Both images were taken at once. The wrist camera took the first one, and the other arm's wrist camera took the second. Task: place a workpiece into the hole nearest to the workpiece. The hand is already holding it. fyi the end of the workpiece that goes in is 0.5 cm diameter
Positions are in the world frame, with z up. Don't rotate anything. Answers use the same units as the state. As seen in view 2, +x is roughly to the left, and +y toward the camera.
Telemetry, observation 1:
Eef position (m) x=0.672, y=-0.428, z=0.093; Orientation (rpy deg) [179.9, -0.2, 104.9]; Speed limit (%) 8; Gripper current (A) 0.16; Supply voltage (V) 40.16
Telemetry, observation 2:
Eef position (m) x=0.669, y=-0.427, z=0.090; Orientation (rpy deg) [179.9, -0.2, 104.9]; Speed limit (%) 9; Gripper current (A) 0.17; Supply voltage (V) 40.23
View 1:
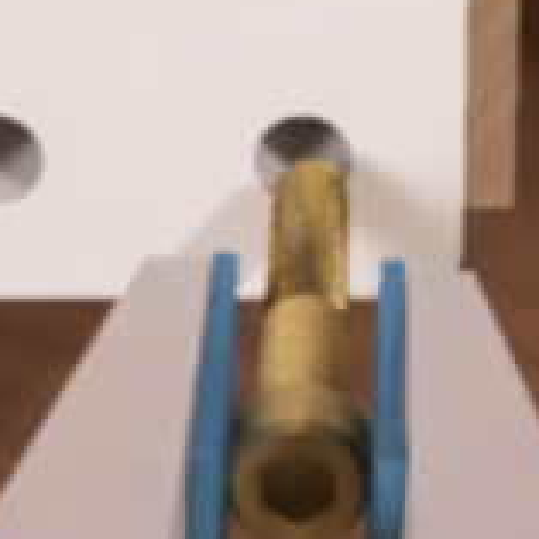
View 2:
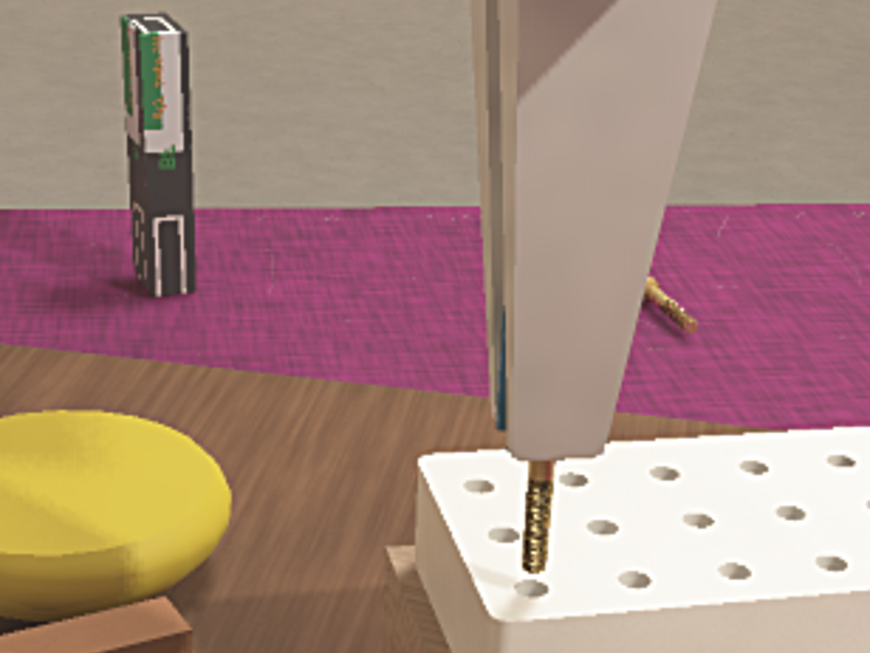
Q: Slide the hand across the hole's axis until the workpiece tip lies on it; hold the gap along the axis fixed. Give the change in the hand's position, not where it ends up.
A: x=0.000, y=-0.001, z=0.000
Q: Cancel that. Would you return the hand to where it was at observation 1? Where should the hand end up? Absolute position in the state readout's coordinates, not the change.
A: x=0.672, y=-0.428, z=0.093
